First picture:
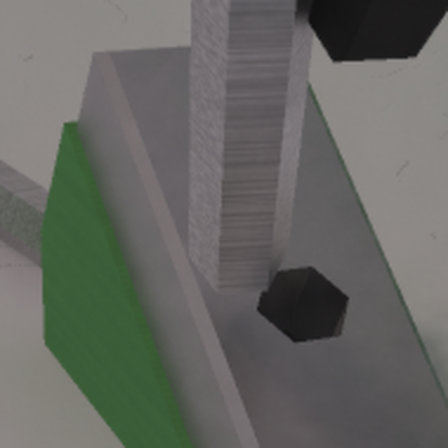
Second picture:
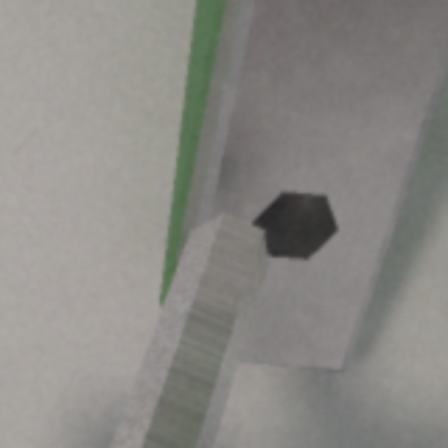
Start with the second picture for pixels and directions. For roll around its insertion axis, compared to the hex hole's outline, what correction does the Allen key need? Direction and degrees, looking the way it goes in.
Counterclockwise 12.0°

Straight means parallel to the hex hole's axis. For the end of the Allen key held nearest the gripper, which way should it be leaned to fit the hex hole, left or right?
right

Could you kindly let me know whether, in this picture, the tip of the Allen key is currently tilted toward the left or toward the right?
The tip is tilted toward the right.

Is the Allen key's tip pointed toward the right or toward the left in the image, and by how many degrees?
Toward the right, 16.0°

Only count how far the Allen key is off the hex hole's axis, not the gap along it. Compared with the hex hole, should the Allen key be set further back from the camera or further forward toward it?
Further back

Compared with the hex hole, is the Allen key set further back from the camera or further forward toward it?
Further forward

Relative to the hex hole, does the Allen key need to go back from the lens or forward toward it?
Back from the lens, 4.3 mm.

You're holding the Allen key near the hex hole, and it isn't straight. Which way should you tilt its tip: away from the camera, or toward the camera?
away

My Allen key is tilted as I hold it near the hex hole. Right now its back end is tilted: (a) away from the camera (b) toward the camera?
a

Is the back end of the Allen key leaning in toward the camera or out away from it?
away

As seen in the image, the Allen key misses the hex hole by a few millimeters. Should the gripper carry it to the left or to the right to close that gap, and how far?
To the right, 7.6 mm

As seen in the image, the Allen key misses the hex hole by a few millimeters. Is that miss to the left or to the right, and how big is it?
To the left, 7.6 mm
